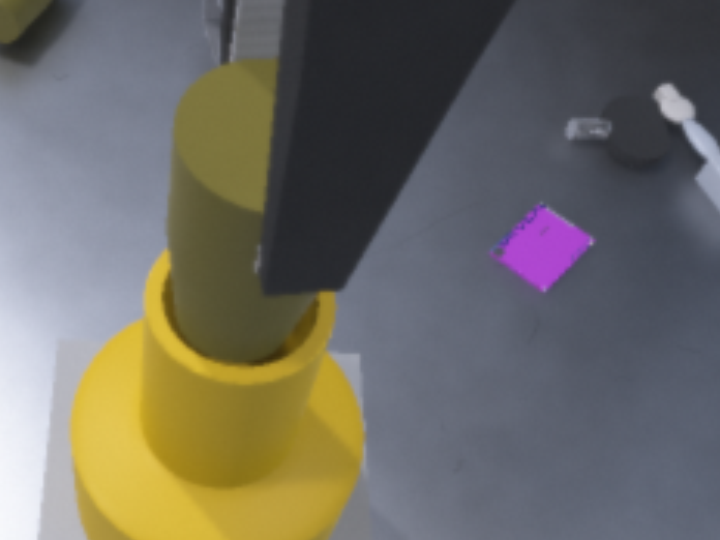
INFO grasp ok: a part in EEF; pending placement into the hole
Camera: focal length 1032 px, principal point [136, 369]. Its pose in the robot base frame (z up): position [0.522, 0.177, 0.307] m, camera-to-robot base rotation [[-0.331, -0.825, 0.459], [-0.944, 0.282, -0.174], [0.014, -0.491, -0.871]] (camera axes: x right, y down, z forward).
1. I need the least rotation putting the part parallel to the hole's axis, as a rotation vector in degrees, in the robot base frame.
[-3, 0, 0]

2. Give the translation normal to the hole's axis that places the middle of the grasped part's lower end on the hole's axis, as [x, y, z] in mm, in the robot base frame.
[2.5, -2.3, 0.0]

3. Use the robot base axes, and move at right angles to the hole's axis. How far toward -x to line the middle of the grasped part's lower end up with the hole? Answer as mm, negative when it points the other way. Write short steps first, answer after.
Move to the right ≈ 0.7 mm, along [-0.51, -0.86, 0.00]
Move away from the viewer ≈ 3.4 mm, along [0.86, -0.51, 0.00]
x: 0.7 × -0.51 + 3.4 × 0.86 = 2.6 mm
Answer: -2.6

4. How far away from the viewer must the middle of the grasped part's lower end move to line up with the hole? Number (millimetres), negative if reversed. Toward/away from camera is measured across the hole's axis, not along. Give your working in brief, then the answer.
Tip at [233, 312], hole at [240, 298]
Gap along the axis ≈ 0.6 mm
Pushed straight in, it lands at [233, 313]
Its miss has a component of 15.9 px toward the viewer
Scale that way ≈ 4.71 px/mm
Offset = 15.9 / 4.71 = 3.4 mm
Answer: +3.4
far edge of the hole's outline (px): [251, 236]
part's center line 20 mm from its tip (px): [250, 242]
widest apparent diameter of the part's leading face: 118 px
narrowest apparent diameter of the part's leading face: 96 px
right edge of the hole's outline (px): [318, 312]
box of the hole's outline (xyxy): [162, 235, 318, 367]
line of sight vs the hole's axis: 34°
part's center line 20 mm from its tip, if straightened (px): [245, 244]
